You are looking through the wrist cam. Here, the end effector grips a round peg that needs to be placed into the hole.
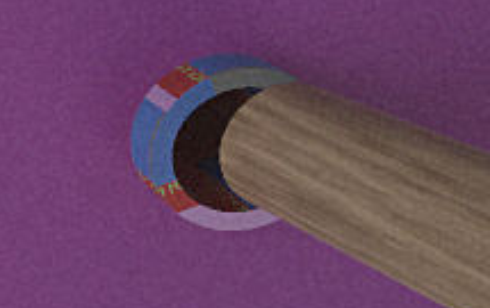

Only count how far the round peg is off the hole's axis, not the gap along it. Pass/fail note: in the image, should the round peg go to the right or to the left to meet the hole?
To the left

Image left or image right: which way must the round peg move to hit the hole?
Image left

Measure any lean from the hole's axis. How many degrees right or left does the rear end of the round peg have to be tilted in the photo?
10.2° left.

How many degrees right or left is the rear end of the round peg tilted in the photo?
10.2° right.

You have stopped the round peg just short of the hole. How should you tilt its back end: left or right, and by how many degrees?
Left, 10.2°

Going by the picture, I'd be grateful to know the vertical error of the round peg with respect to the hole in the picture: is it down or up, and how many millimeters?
Up, 1.2 mm

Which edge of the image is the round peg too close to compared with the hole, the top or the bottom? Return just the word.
top

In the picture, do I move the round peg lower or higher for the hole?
Move it lower in the picture.
